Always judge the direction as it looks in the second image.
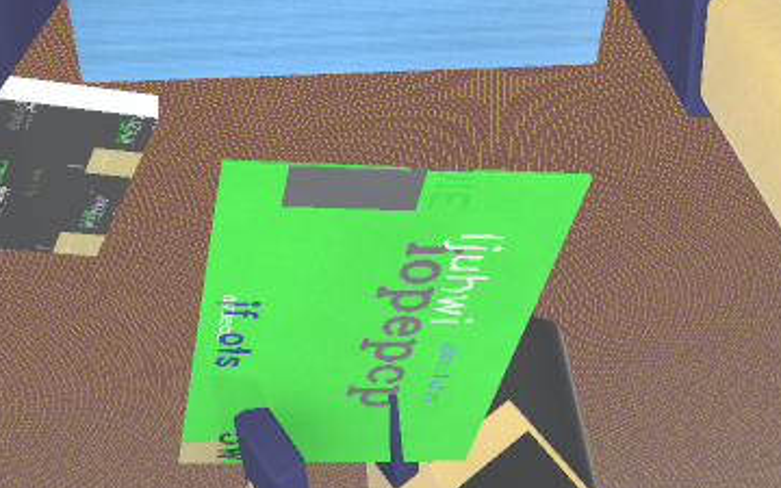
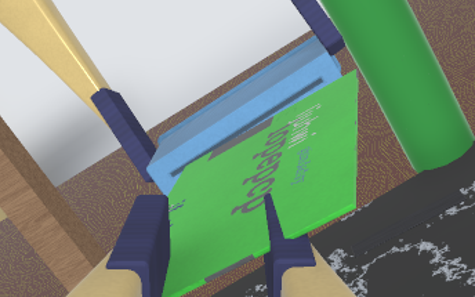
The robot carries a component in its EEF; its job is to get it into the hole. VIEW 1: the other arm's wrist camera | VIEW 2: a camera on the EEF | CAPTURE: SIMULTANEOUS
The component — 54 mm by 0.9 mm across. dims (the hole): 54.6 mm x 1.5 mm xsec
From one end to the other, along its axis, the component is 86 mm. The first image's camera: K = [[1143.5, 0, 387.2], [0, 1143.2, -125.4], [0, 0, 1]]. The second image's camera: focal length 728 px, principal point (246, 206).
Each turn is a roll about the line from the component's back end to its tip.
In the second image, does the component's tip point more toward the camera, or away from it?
away
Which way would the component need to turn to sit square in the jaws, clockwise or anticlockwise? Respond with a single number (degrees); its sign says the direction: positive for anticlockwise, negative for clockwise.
-32
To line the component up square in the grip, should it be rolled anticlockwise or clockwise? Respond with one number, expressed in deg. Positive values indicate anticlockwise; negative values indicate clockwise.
-32
